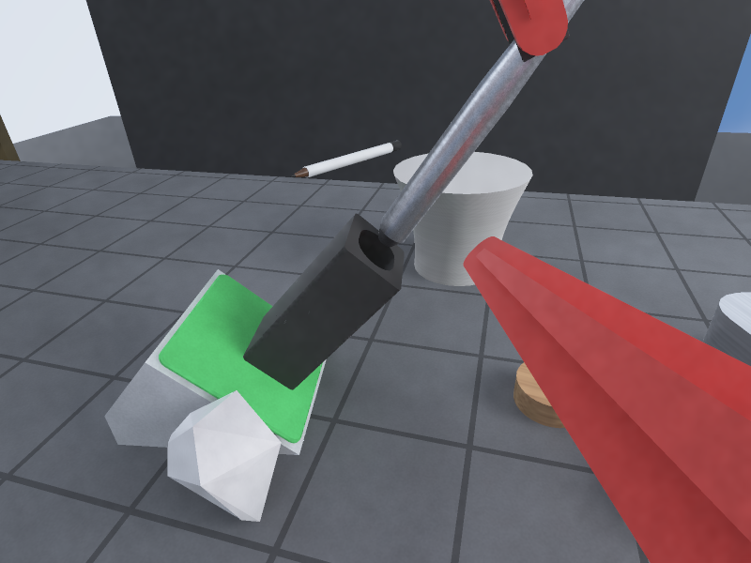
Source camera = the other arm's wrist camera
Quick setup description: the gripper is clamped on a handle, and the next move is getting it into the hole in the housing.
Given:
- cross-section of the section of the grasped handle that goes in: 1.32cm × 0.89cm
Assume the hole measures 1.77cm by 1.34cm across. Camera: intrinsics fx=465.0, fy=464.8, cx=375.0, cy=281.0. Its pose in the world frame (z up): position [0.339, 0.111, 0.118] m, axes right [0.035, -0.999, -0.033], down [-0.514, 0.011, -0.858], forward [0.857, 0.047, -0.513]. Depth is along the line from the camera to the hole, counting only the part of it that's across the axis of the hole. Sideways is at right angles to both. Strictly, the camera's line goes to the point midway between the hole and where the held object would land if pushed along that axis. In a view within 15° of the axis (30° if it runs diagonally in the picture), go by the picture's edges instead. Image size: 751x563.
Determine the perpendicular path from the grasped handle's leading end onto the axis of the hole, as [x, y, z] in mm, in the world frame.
[-7.7, 1.7, 1.1]
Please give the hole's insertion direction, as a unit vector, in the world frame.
[0.04, 0.66, -0.75]
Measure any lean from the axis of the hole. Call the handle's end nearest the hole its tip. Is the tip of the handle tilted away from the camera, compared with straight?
Yes
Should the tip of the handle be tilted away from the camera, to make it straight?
No
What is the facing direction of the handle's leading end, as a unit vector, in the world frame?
[0.06, 0.56, -0.82]
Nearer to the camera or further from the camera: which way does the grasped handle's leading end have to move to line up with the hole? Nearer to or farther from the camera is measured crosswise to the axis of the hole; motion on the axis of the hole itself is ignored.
Nearer
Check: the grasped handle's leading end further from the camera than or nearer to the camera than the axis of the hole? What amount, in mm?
Further, 8.0 mm
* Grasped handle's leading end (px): (385, 239)
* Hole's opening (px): (377, 249)
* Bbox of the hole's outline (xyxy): [358, 229, 394, 270]
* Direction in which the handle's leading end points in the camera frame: [-0.53, 0.68, 0.50]
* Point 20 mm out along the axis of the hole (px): (422, 202)
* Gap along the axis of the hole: 1.1 mm
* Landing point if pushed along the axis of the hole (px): (383, 241)
